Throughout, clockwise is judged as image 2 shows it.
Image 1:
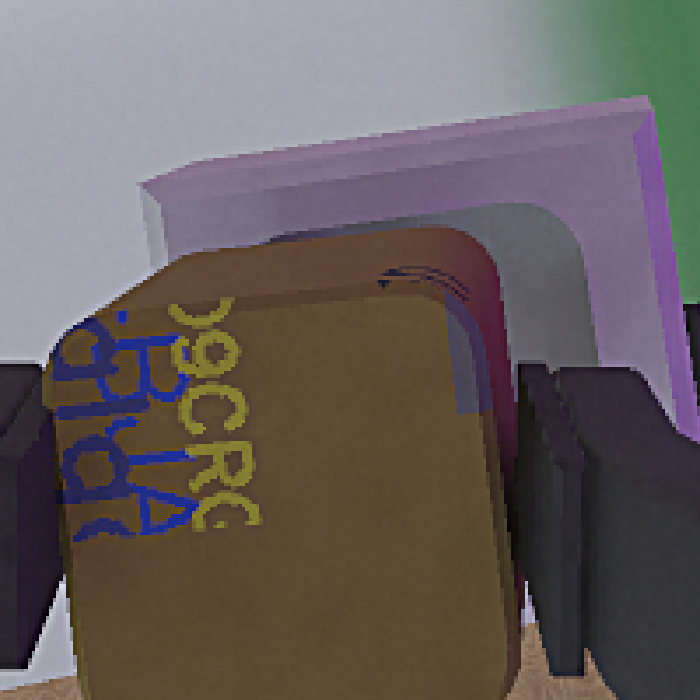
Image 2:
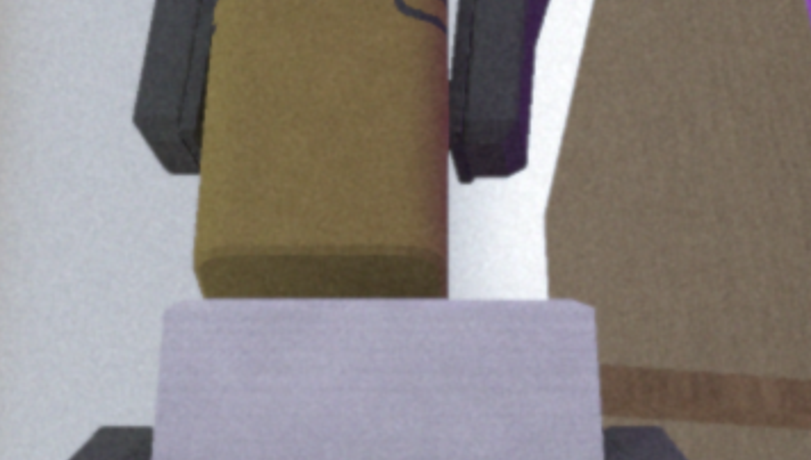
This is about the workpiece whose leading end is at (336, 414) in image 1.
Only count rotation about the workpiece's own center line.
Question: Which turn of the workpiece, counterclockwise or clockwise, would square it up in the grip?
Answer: Counterclockwise
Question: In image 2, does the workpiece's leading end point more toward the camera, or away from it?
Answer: Toward
